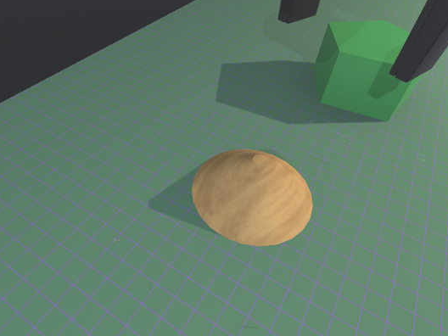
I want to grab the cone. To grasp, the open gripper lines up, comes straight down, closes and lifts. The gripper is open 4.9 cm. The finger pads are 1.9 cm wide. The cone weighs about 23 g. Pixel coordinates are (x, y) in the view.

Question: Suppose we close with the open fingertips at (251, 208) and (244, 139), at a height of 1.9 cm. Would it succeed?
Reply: No
